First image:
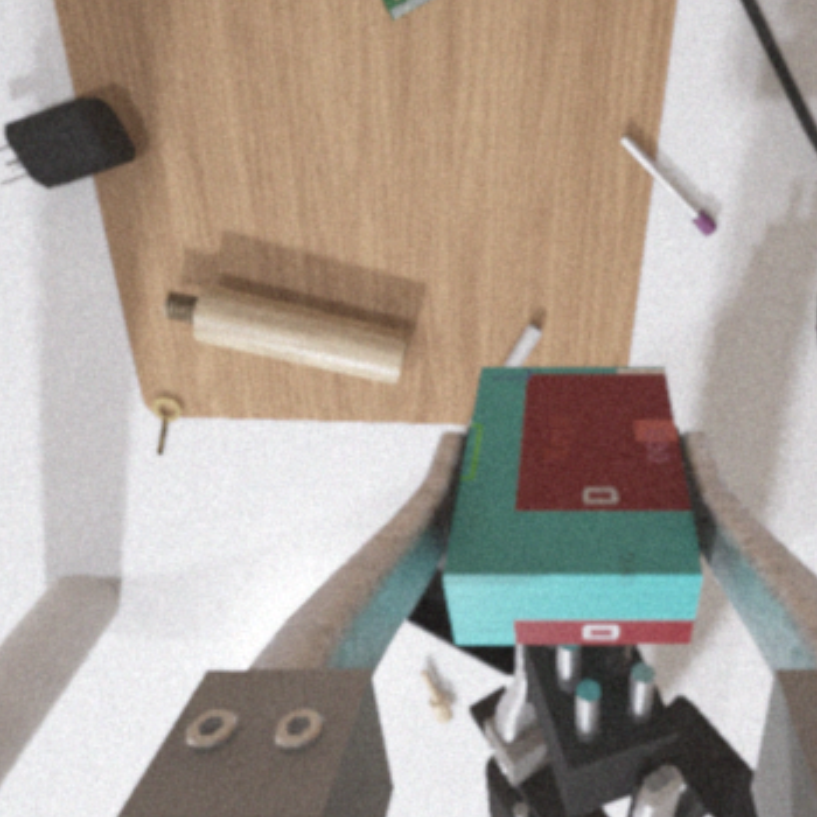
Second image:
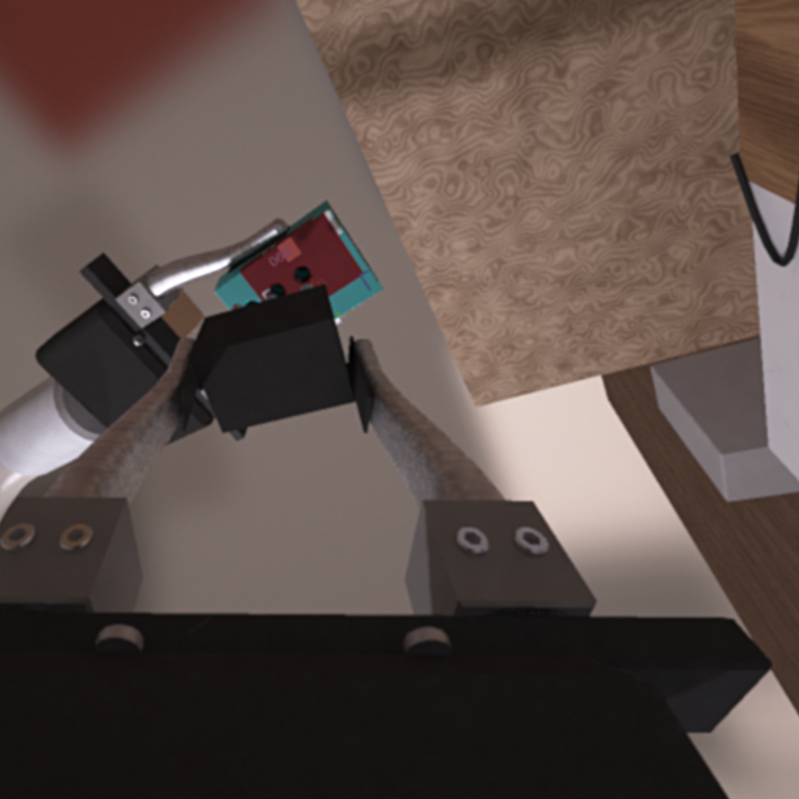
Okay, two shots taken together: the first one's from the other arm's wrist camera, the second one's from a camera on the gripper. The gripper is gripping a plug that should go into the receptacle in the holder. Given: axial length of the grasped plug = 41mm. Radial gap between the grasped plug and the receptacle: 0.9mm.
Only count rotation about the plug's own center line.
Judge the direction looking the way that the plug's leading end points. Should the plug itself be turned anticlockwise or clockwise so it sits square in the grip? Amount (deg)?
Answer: clockwise, 17 degrees
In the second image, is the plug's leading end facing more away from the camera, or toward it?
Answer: away
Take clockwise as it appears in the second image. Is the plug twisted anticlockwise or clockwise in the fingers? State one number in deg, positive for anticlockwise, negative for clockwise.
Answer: 17
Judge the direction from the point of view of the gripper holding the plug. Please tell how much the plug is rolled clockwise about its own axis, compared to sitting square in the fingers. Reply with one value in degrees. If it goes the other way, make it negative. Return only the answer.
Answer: -17
